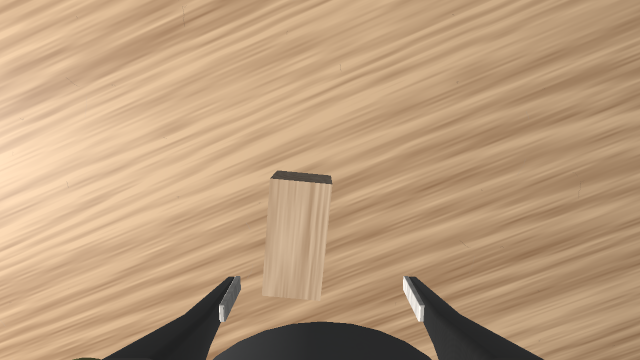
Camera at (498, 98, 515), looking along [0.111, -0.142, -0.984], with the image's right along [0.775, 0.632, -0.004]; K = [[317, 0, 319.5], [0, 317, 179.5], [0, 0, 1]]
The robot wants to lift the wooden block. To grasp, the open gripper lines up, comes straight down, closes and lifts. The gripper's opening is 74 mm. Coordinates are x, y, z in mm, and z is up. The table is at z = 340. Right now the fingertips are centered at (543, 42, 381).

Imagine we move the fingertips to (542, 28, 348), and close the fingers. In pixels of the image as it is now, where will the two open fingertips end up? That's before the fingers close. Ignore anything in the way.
(239, 269) and (370, 269)

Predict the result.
It's held firmly, and lifts cleanly.

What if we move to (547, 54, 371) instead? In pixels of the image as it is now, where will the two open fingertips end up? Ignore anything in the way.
(267, 259) and (420, 259)

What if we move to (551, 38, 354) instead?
(260, 271) and (395, 270)

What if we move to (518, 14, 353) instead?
(186, 267) and (321, 266)
